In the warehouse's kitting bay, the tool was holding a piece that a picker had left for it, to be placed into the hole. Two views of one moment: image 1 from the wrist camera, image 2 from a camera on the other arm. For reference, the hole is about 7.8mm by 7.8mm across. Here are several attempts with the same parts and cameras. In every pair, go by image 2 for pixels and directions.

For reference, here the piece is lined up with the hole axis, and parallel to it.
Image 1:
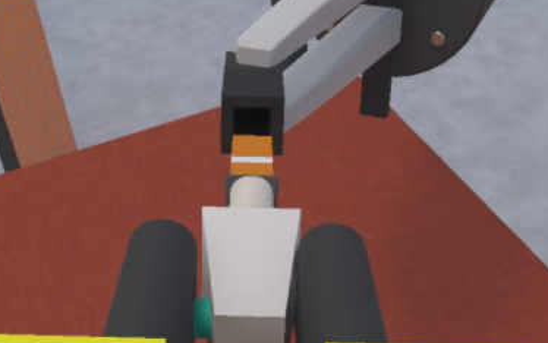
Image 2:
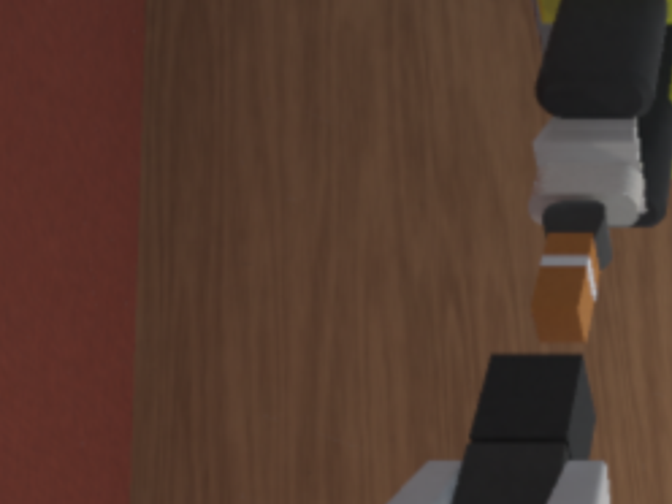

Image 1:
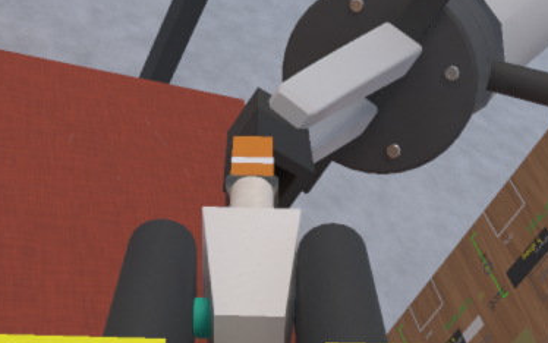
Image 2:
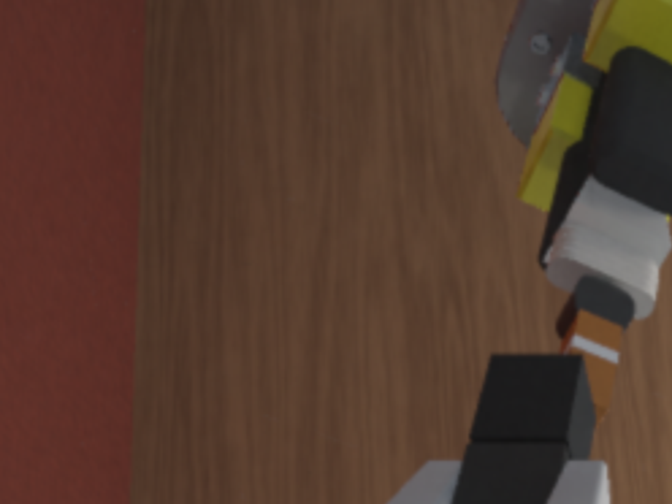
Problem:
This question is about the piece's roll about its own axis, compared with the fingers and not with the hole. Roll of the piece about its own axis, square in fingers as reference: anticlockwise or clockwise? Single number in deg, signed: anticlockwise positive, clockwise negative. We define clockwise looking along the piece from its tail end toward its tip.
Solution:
0
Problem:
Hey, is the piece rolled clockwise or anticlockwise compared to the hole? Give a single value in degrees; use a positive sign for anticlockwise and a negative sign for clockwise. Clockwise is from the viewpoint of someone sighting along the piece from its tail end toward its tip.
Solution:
31
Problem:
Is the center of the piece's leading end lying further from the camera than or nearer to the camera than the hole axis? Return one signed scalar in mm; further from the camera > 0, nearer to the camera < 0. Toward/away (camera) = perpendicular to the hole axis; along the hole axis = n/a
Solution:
5
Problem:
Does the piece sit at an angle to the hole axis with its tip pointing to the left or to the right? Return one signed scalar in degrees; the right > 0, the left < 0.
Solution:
0
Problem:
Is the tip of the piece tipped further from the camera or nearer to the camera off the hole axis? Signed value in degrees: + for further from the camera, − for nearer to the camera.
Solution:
0
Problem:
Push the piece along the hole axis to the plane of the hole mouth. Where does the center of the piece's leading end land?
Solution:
(576, 415)
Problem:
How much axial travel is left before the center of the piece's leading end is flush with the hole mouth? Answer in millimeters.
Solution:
0 mm
